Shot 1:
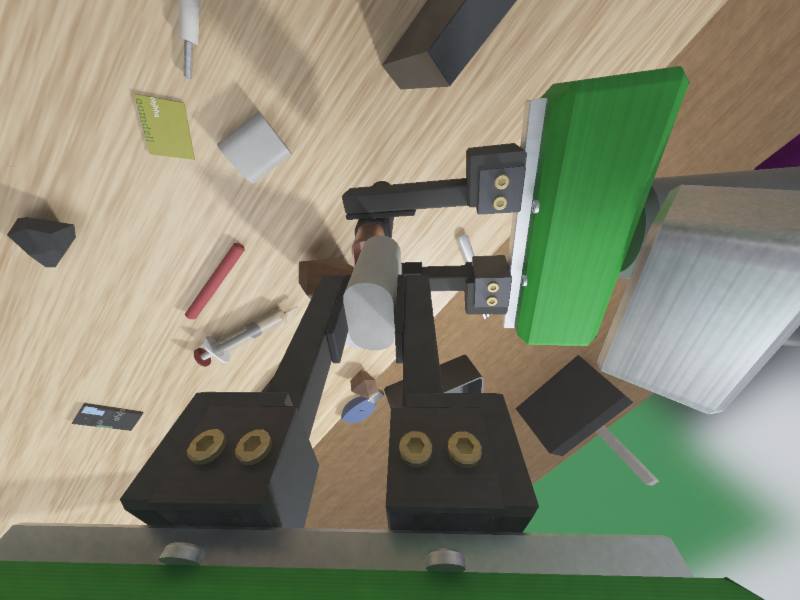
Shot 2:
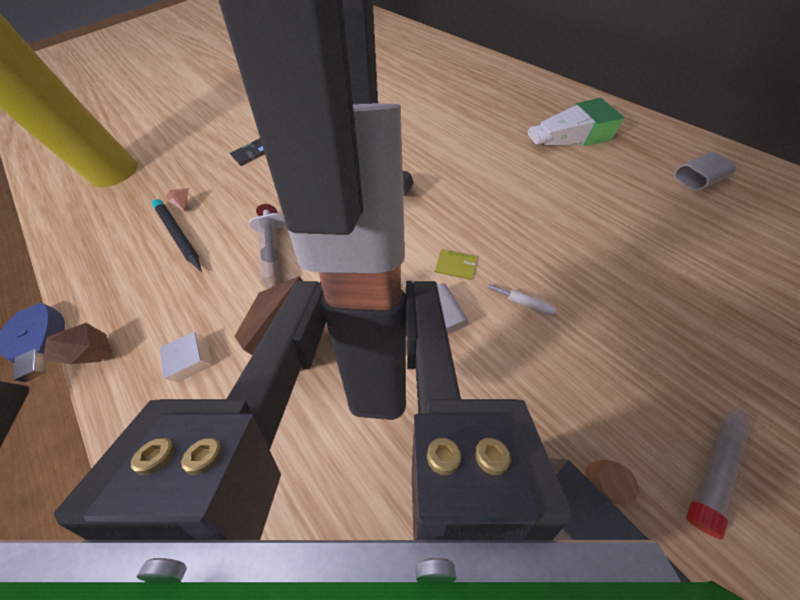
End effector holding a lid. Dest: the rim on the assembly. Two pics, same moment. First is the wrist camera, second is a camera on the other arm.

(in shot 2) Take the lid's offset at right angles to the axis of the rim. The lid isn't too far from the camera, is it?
No, it isn't.
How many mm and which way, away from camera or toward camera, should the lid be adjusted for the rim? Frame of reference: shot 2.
6.4 mm away from the camera.
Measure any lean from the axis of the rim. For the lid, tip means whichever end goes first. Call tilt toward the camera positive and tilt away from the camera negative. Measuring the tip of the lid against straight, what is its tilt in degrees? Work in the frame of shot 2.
+3°
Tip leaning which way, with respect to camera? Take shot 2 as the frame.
Toward the camera.
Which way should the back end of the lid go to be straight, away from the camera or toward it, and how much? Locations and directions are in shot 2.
Toward the camera, 3 degrees.
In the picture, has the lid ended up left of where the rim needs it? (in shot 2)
Yes
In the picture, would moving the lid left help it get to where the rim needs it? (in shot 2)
No
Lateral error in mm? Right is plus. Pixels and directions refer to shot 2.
-1.8 mm
